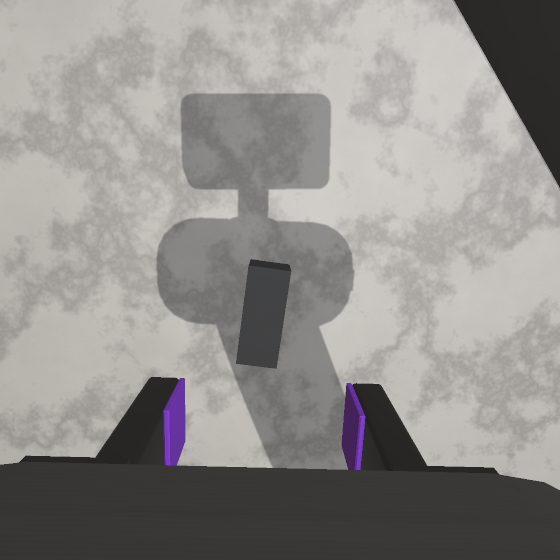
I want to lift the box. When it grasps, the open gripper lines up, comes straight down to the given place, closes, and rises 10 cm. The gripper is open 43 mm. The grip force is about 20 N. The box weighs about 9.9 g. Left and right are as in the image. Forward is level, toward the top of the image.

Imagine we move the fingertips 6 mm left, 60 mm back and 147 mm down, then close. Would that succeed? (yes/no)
no

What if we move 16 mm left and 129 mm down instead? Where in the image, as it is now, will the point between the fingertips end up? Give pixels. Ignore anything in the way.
(242, 295)

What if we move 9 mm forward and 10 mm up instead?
(263, 398)

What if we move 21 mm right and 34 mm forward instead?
(346, 288)

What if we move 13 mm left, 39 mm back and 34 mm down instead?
(232, 459)

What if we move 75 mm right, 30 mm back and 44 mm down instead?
(455, 419)

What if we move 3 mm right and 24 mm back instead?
(276, 488)
